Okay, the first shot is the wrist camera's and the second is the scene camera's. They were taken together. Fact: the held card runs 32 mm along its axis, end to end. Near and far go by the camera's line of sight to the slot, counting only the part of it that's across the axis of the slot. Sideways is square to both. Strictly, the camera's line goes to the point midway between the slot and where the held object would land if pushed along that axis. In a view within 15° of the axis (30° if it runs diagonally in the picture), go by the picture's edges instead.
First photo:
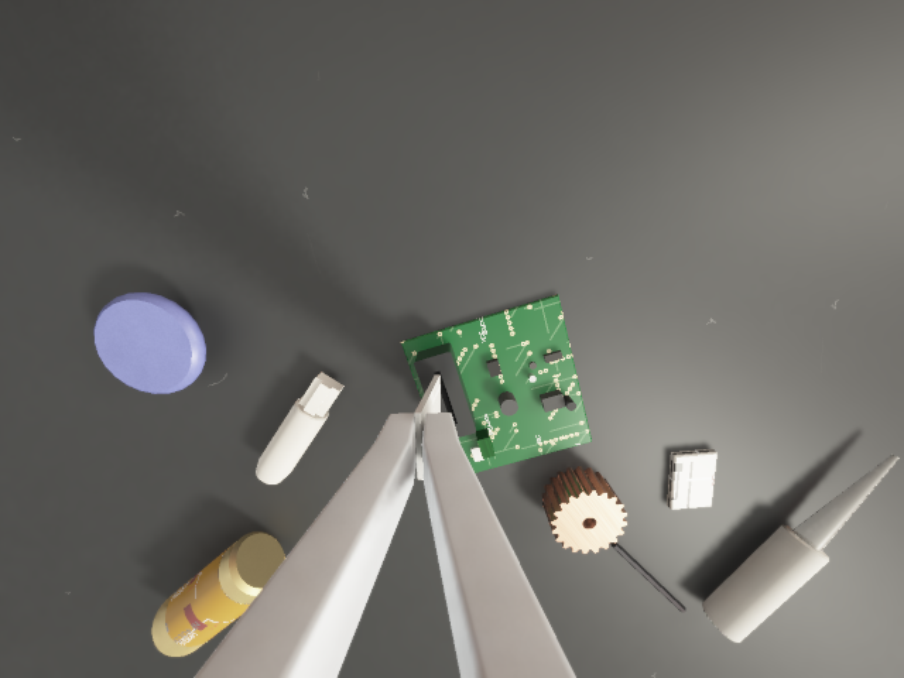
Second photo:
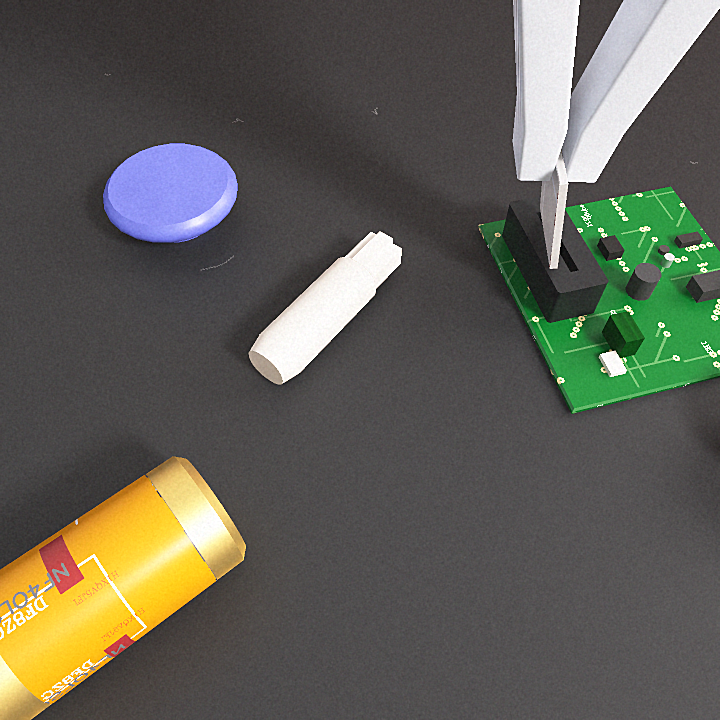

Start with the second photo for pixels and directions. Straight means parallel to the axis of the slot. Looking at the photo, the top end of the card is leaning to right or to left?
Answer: left

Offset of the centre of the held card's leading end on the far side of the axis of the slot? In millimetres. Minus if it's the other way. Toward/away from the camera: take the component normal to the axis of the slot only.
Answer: -1.8

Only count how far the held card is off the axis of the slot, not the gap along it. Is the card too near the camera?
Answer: Yes

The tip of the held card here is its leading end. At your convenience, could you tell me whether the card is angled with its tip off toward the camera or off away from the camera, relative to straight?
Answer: Away

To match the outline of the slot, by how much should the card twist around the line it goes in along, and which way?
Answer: Anticlockwise, 16.6°.
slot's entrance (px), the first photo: (445, 398)
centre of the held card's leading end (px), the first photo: (438, 402)
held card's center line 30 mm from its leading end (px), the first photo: (420, 444)
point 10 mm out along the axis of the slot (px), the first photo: (445, 409)
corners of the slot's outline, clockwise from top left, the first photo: (433, 372), (439, 370), (457, 423), (451, 425)
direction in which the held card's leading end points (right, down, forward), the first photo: [0.15, -0.27, 0.95]
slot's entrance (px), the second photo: (556, 240)
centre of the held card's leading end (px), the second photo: (548, 237)
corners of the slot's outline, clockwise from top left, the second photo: (536, 212), (544, 211), (578, 270), (570, 272)
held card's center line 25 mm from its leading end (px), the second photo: (555, 171)
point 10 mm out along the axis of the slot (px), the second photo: (565, 215)
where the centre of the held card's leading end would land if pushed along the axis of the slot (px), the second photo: (546, 242)
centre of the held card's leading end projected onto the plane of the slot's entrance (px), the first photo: (438, 400)
